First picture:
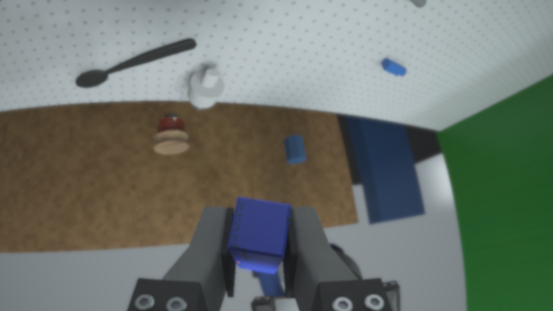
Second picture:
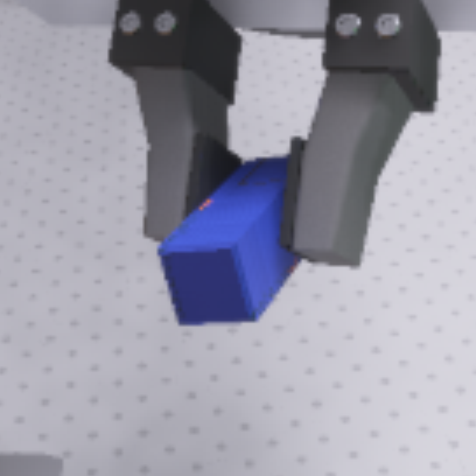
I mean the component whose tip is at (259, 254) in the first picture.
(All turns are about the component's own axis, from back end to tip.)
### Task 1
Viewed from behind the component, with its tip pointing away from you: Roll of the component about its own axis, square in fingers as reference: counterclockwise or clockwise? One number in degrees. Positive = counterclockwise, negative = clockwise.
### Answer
-9
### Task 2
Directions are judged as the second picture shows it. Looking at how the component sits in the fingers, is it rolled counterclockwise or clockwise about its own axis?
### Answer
Counterclockwise
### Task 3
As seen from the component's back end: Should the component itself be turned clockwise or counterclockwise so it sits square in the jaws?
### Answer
Counterclockwise
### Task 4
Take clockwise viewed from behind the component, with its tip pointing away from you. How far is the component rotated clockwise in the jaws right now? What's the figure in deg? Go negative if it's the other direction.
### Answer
9
